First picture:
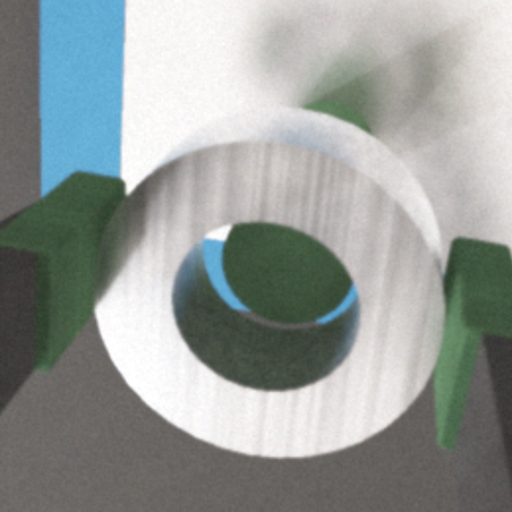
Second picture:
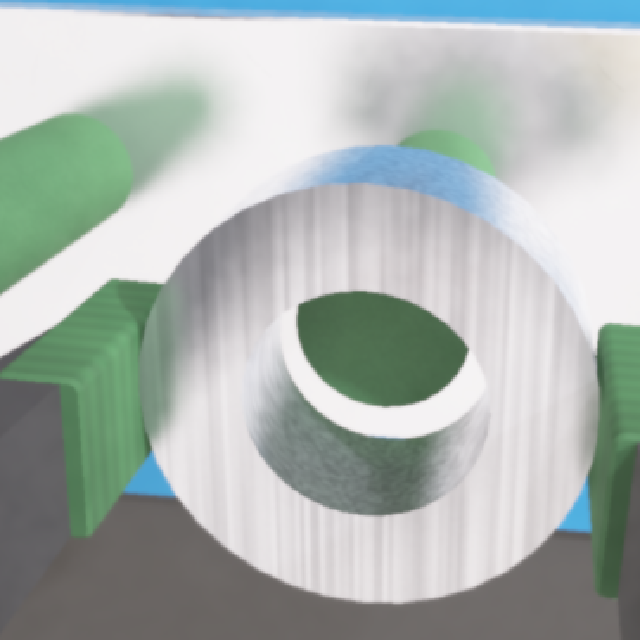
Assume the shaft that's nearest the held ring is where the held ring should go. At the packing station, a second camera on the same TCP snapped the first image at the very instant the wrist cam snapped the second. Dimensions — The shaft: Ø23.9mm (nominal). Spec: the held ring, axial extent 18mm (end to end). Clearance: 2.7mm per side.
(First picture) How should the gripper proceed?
It's lined up and straight, so guide it straight on.
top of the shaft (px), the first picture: [287, 264]
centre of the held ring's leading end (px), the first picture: [284, 256]
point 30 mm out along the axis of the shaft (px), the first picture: [254, 364]
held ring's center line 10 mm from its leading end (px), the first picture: [274, 283]
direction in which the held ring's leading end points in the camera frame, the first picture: [0.12, -0.30, 0.95]
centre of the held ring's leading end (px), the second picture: [387, 341]
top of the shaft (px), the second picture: [383, 328]
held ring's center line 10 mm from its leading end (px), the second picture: [375, 375]
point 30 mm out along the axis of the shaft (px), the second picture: [337, 445]
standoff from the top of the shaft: 0.4 mm
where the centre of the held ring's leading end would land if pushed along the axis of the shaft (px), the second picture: [387, 340]
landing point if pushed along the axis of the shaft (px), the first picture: [285, 255]
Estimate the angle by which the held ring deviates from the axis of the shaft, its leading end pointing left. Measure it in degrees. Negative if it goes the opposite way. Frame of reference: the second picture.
0
